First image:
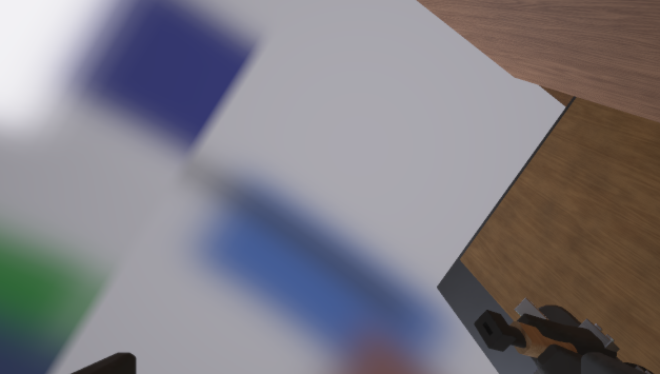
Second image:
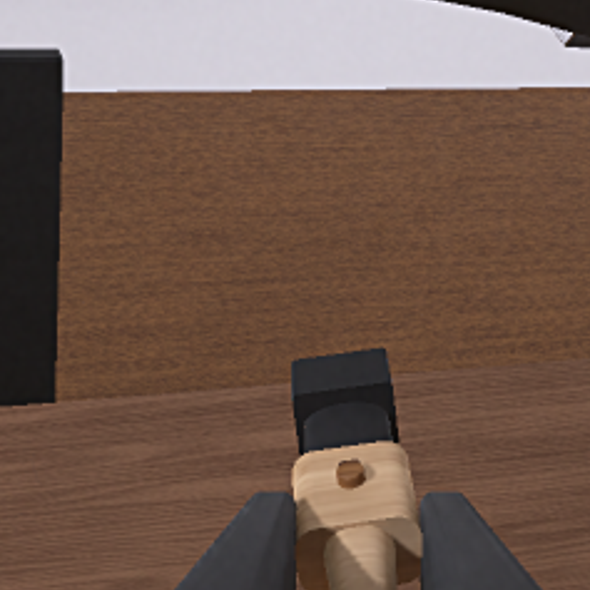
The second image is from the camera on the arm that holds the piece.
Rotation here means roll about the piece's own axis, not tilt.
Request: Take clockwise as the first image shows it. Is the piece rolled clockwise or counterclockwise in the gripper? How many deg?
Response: 7° clockwise

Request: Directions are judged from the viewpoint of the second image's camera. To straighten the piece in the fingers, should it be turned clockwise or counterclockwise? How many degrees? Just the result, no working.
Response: 7° clockwise

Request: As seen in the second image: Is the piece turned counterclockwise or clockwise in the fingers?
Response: counterclockwise

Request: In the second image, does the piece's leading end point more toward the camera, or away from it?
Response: away

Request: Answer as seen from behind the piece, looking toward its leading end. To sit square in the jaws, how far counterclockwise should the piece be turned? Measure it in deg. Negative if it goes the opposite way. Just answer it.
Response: -7
